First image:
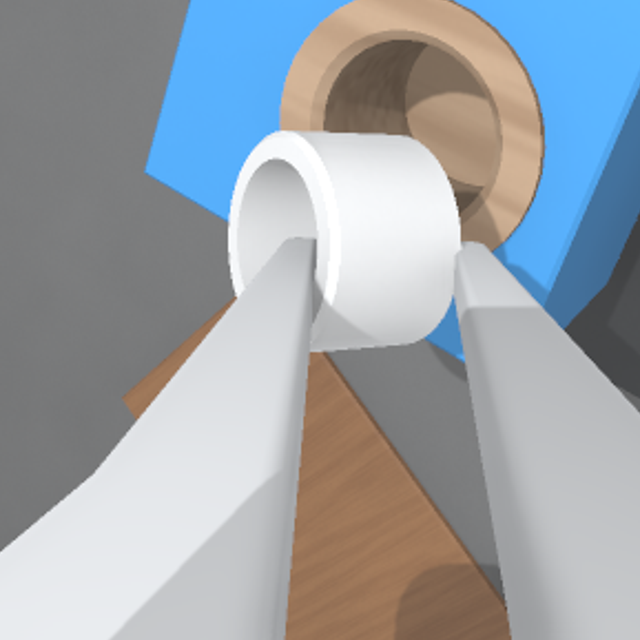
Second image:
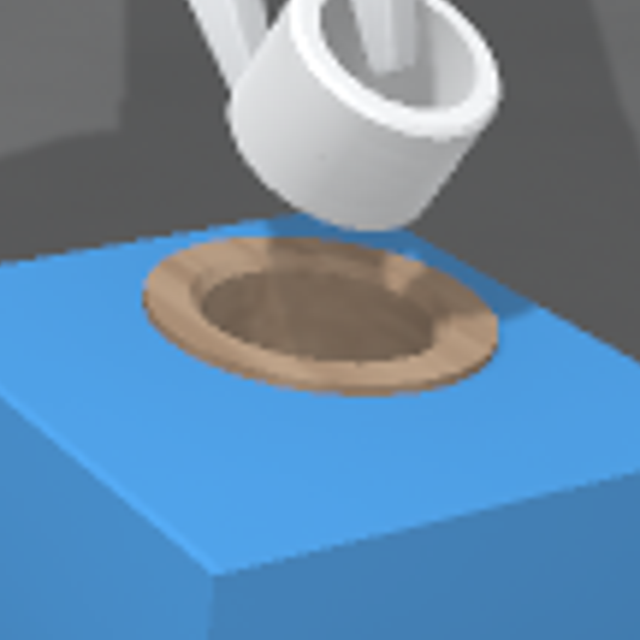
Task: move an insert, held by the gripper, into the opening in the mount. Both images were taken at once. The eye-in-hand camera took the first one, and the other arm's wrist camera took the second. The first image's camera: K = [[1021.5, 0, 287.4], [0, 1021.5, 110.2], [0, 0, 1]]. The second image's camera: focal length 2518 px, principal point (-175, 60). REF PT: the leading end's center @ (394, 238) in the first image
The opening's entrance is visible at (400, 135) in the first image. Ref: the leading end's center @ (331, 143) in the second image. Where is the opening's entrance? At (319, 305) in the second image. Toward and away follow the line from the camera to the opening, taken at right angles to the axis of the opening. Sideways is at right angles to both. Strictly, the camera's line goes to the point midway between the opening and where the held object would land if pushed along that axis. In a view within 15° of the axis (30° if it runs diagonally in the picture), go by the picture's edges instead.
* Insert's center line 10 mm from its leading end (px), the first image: (323, 240)
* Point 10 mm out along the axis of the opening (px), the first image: (365, 149)
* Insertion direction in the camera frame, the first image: [0.53, -0.14, 0.84]
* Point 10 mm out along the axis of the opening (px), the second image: (329, 220)
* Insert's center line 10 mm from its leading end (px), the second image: (371, 84)
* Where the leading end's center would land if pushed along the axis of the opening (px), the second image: (317, 264)
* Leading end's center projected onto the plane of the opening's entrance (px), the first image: (444, 210)
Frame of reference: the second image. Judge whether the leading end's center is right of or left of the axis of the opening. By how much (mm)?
0.8 mm left
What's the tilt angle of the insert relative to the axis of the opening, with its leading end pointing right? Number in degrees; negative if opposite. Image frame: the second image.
-20.6
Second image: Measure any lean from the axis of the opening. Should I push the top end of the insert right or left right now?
Left
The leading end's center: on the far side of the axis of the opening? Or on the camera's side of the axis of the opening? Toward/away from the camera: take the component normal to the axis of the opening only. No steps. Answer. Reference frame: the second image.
Far side
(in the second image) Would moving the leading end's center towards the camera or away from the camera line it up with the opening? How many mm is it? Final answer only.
11.3 mm towards
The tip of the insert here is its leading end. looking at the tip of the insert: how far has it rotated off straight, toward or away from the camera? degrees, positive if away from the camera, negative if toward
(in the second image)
+22.2°
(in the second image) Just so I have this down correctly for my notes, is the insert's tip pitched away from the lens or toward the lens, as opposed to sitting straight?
Away
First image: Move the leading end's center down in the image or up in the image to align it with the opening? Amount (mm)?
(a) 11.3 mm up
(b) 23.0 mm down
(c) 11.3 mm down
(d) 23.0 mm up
a
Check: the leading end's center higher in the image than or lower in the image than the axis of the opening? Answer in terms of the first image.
Lower
